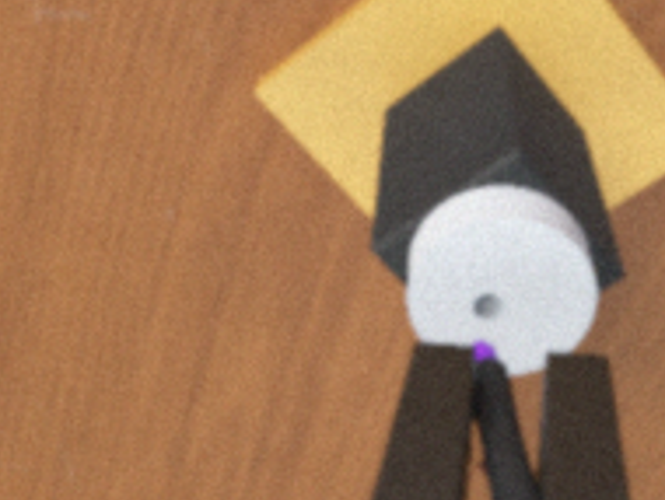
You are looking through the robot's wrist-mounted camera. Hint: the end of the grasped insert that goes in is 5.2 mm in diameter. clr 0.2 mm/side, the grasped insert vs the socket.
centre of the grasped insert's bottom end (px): (479,346)
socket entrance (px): (488,307)
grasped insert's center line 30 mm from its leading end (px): (509,471)
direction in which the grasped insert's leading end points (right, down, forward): [-0.08, -0.45, 0.89]
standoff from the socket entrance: 11.6 mm
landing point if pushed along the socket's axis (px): (477,306)
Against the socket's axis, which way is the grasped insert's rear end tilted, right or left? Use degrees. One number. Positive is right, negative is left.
6.0
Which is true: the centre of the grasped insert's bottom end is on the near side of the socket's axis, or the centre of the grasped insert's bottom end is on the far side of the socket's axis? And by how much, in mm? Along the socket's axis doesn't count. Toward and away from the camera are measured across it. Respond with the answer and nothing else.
near side, 0.3 mm
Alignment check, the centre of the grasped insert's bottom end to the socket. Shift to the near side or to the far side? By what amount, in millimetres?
far side, 0.3 mm
